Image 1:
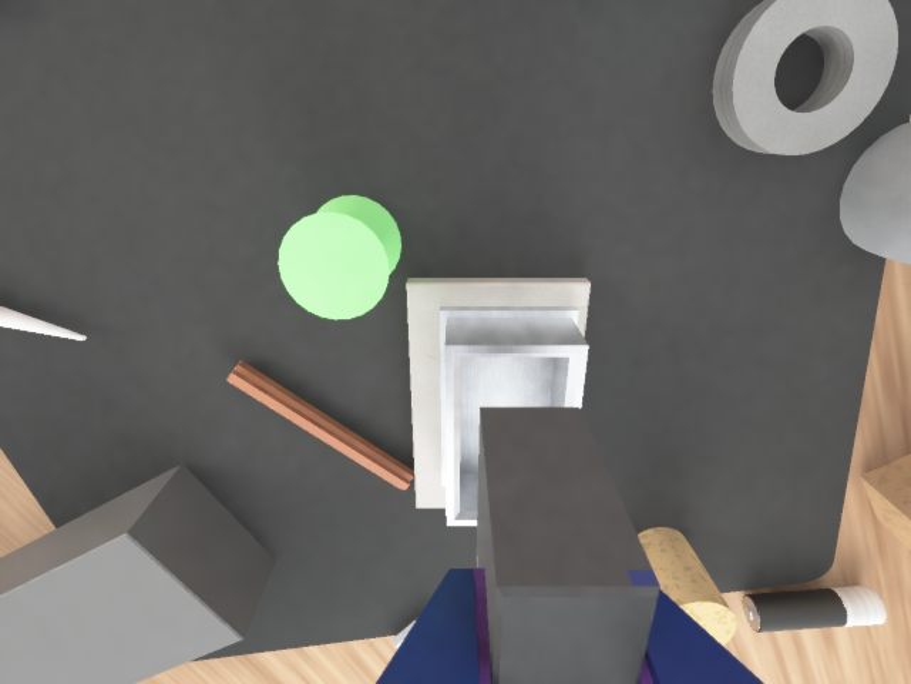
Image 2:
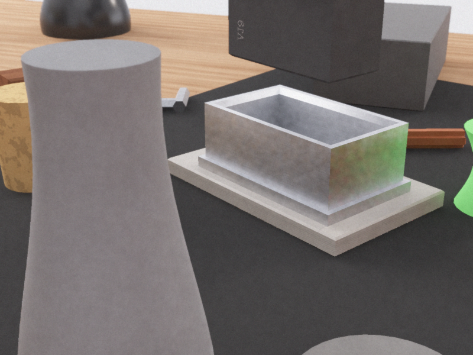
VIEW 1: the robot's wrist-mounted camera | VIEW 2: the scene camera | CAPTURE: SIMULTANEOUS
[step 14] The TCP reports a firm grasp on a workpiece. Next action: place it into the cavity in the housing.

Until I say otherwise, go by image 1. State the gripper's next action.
It's lined up and straight, so slide it straight in.
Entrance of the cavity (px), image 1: [511, 443]
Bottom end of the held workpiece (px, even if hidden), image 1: [523, 485]
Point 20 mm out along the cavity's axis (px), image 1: [519, 491]
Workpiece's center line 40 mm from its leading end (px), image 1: [551, 631]
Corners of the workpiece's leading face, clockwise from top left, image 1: [483, 408], [574, 408], [557, 552], [479, 552]
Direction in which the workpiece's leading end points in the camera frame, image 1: [0.00, -0.40, 0.92]
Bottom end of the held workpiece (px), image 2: [300, 63]
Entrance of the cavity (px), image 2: [302, 112]
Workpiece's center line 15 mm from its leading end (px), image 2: [302, 19]
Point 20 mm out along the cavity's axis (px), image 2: [304, 56]
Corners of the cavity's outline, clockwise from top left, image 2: [220, 103], [279, 88], [390, 122], [330, 142]
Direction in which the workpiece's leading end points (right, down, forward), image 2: [0.00, 0.92, 0.40]
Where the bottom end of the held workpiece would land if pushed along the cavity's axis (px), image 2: [298, 112]
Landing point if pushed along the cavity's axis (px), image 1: [515, 444]
